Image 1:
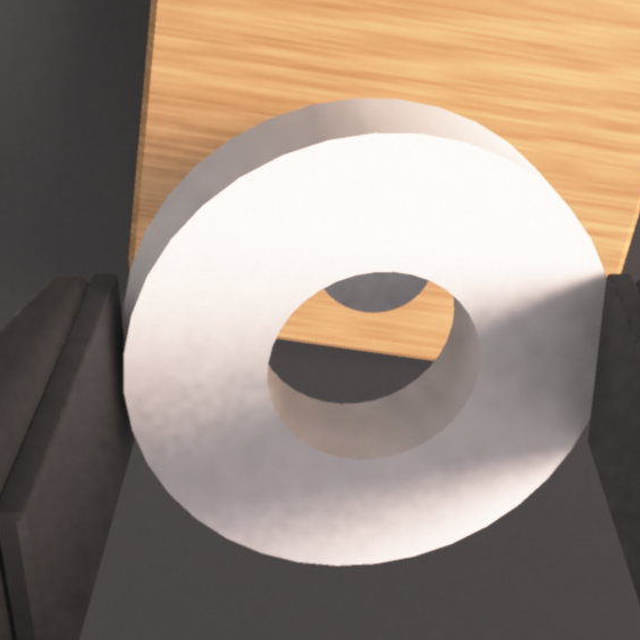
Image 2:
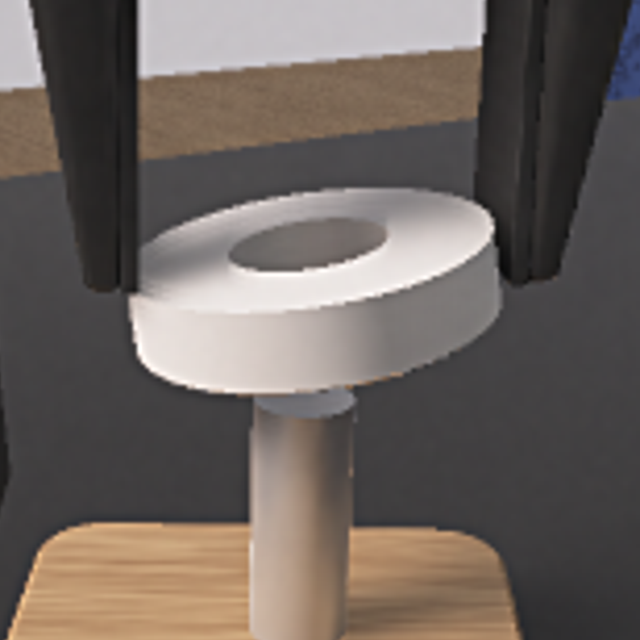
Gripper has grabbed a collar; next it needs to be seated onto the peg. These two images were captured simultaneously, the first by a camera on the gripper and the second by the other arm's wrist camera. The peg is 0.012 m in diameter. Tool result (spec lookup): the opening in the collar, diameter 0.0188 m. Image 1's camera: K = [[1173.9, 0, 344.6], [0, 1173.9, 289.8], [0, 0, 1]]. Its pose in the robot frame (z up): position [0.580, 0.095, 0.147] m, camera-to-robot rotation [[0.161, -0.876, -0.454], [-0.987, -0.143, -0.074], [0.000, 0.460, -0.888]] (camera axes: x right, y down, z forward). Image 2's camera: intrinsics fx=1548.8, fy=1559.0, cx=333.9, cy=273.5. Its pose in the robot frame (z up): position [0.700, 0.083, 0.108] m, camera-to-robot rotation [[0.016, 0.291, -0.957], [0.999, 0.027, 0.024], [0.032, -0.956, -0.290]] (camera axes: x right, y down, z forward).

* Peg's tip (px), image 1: (373, 259)
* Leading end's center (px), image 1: (356, 318)
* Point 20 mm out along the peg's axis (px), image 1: (379, 363)
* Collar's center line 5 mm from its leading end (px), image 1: (366, 344)
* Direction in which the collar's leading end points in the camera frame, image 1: [-0.17, -0.45, 0.88]
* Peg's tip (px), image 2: (304, 398)
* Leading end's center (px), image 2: (319, 319)
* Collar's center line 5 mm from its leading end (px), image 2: (313, 279)
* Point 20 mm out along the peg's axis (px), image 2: (308, 233)
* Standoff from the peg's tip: 9.1 mm
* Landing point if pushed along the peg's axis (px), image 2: (316, 392)
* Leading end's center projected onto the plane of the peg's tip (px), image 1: (355, 274)

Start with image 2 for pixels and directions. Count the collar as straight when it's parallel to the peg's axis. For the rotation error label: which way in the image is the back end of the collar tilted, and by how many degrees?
Left, 9°

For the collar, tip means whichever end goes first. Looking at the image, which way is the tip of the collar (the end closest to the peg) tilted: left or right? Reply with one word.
right

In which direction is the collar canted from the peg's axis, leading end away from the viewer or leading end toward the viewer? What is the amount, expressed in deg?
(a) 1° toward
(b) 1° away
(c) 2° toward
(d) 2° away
d

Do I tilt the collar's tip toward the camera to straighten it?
Yes.

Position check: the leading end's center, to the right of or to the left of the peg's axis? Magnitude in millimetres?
1.5 mm right

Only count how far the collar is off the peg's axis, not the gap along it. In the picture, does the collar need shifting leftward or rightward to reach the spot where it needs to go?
It needs shifting leftward.

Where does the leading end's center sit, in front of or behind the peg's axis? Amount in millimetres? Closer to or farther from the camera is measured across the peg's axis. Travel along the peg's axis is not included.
1.9 mm behind

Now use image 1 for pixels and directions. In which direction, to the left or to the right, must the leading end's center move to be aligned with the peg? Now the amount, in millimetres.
1.9 mm right
